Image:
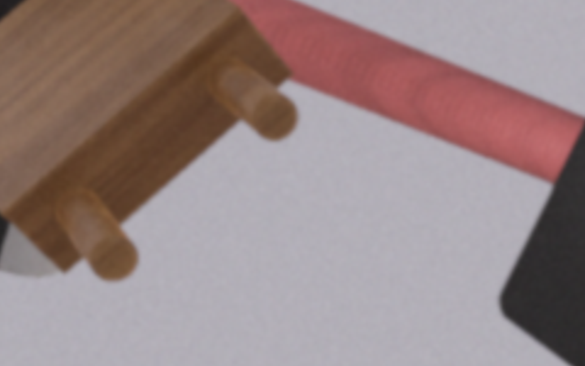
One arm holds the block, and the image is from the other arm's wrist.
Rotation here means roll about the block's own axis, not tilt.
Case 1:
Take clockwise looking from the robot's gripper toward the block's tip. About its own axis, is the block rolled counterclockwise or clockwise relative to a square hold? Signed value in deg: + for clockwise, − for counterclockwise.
-31
